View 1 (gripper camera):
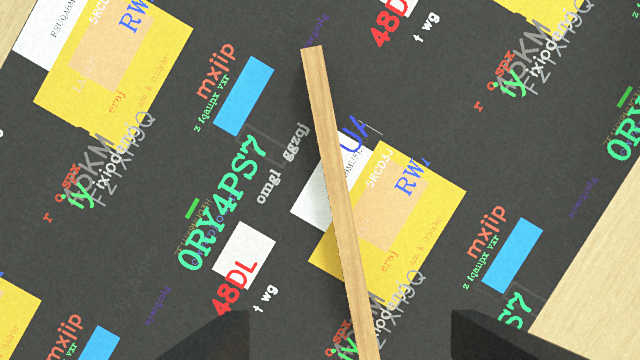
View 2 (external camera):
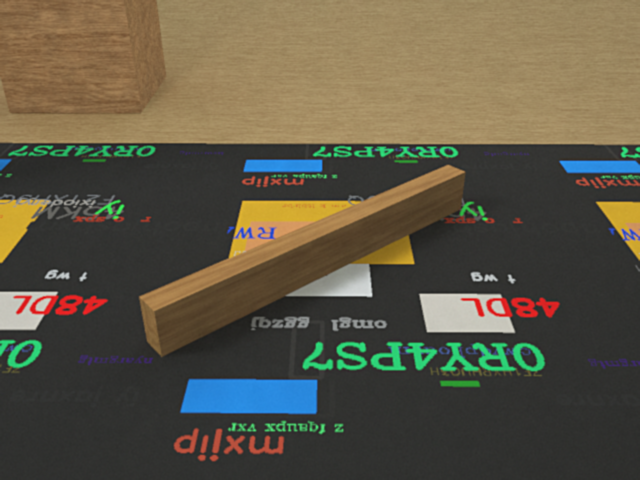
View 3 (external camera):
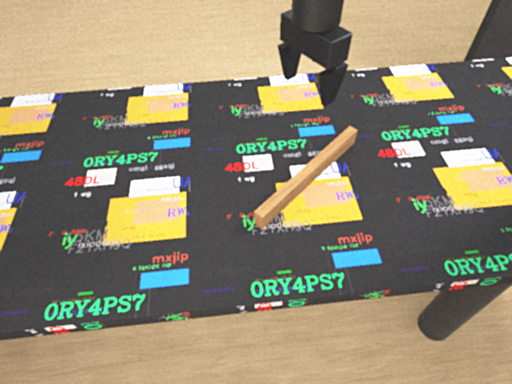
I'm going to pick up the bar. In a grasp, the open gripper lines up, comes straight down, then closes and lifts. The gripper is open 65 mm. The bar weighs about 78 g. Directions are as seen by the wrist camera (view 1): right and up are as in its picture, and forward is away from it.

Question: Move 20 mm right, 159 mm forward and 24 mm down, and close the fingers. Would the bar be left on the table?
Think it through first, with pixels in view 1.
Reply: Open fingertips: (316, 270) and (397, 270)
Their height above the table: 26 mm
Way in: clear.
The fingers overlap it by 5 mm from their tips.
Width at the pads: 19 mm
Once gripped, the pads press on it head-on.
Weight: about 78 g
Center of mass: (340, 207), 51 mm horizontally from the middle of where it's gripped
The pads can hold that.
Answer: No
